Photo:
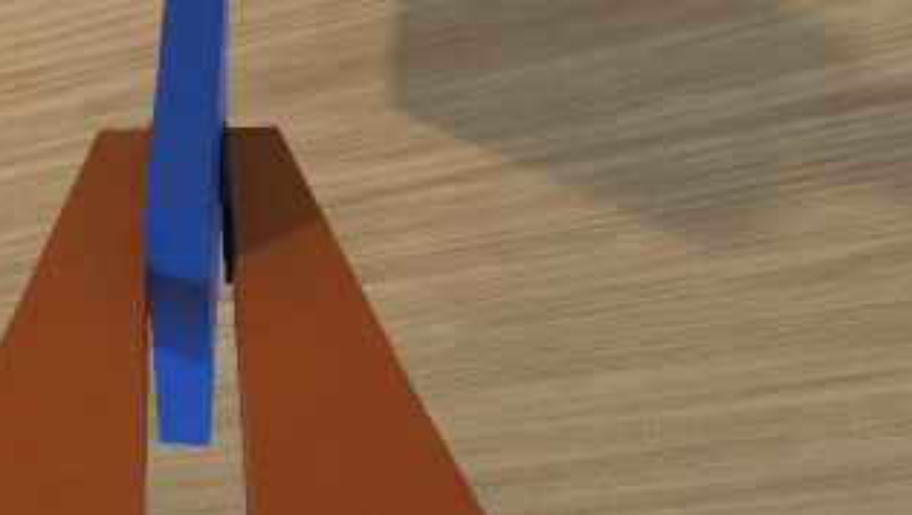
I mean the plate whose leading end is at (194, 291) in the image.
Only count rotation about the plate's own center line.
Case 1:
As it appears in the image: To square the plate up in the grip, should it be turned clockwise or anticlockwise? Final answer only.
Anticlockwise
